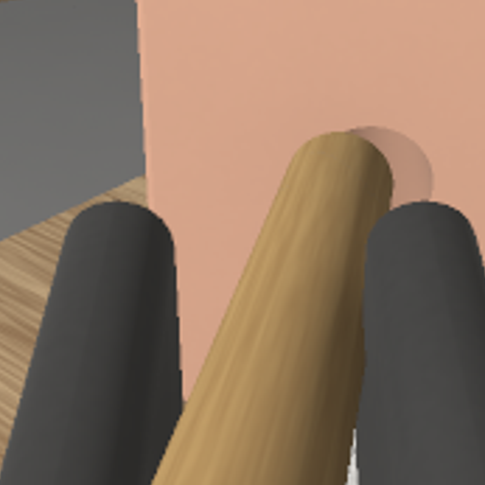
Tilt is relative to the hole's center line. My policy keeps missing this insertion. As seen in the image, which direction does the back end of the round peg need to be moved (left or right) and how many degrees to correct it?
Right, 5 degrees

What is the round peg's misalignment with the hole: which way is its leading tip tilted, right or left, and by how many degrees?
Right, 5 degrees

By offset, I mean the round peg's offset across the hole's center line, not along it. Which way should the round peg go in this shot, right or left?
It should go right.

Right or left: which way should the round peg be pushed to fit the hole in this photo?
It should be pushed to the right.

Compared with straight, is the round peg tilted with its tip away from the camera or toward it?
It's tilted with its tip away from the camera.

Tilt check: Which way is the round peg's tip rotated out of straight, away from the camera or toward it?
The tip is rotated 8° away from the camera.

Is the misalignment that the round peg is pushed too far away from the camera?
No

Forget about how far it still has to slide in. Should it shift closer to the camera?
No

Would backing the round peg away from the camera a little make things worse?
No
